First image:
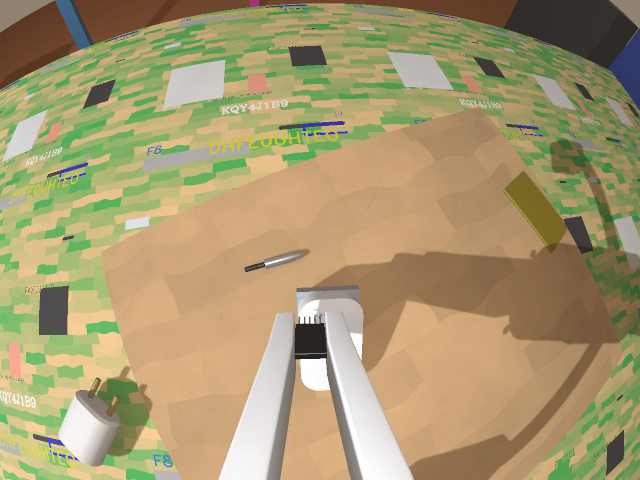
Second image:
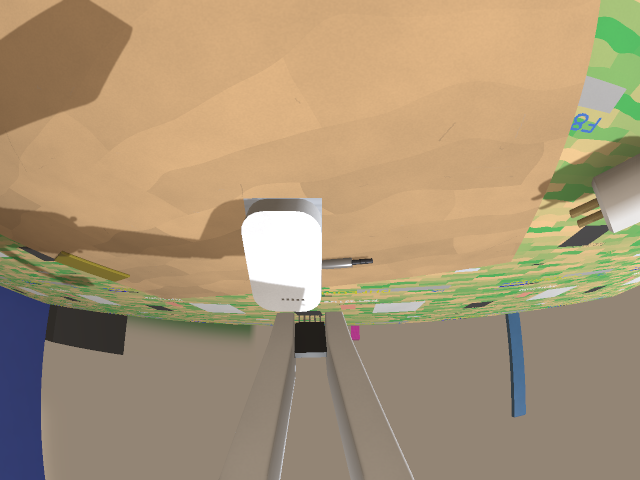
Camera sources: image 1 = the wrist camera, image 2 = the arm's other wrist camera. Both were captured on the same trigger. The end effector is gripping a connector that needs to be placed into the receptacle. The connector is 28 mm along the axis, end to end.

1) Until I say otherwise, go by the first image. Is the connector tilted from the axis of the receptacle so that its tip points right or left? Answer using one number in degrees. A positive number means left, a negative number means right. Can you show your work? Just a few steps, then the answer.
Tip at [309, 317]
20 mm back along its center line: [310, 343]
If it were straight, that would be at [312, 336]
The difference has a component of 3.8 px left
At about 2.28 px/mm, that's 3.8 / 2.28 = 1.7 mm
Its back end leans asin(1.7 / 20) = 5° that way, so its tip points right
Answer: -5
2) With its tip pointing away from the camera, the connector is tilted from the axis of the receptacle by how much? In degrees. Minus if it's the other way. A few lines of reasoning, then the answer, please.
If it were straight, the connector would be seen about 26° from end-on
It's seen about 37° from end-on
Its back end leans 37 - 26 = 11° away from the camera, so its tip points towards the camera
Answer: -11
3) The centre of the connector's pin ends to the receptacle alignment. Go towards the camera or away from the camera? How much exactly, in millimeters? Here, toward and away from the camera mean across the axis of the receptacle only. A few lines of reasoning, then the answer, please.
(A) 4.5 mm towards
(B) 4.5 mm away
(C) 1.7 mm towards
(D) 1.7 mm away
The first image: tip at [309, 317], receptacle at [325, 315]
The second image: tip at [309, 315], receptacle at [292, 299]
Let g be the gap along the axis, d the offset away from the first image's camera, and s the offset to the right in the first image
s ≈ -8.1 mm
In the first image it looks -1.0 mm out along the axis: 0.44 g + 0.9 d + 0.05 s = -1.0
In the second image it looks 7.0 mm out along the axis: 0.72 g - 0.67 d + 0.2 s = 7.0
Solving: g = 7.8 mm, d = -4.5 mm
Answer: B
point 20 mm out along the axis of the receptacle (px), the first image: [330, 333]
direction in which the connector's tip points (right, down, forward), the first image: [-0.04, -0.39, 0.92]
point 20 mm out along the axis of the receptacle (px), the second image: [289, 330]
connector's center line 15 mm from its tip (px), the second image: [310, 335]
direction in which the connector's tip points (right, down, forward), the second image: [-0.04, -0.39, 0.92]
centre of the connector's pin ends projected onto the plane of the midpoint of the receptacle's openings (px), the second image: [310, 304]
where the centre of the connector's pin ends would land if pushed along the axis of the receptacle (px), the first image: [308, 310]
